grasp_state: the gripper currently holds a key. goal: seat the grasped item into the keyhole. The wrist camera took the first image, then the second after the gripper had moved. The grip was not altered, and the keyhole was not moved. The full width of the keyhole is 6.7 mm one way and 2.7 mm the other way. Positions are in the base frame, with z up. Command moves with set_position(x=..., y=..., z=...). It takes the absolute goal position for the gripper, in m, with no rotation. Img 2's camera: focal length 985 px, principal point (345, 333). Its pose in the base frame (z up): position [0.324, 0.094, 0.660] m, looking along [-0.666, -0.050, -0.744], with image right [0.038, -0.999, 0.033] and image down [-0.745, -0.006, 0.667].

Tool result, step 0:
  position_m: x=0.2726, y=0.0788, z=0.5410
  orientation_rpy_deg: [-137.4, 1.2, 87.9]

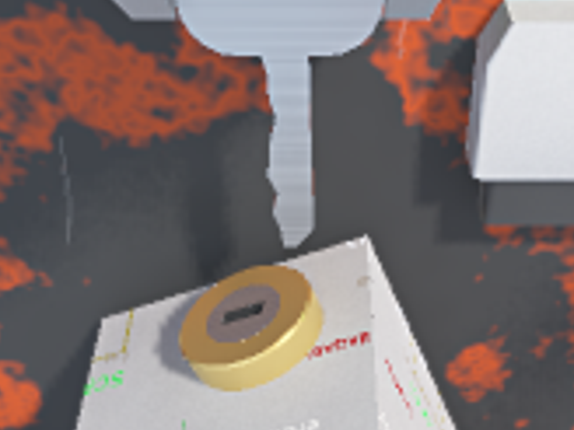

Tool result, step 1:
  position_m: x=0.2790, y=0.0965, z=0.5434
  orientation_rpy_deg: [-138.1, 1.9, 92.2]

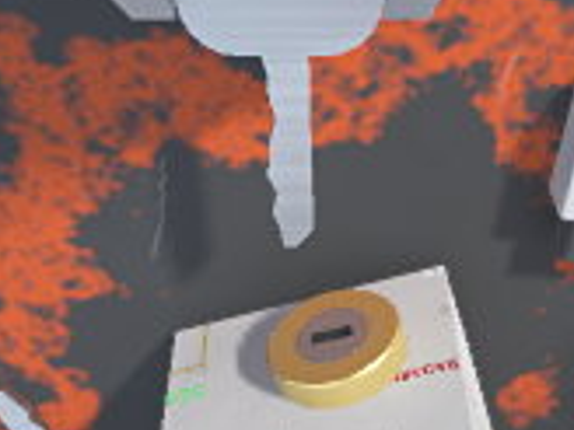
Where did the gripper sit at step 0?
x=0.2726, y=0.0788, z=0.5410
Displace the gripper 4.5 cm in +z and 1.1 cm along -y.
set_position(x=0.2790, y=0.0855, z=0.5884)
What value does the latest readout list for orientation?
[-138.1, 1.9, 92.2]
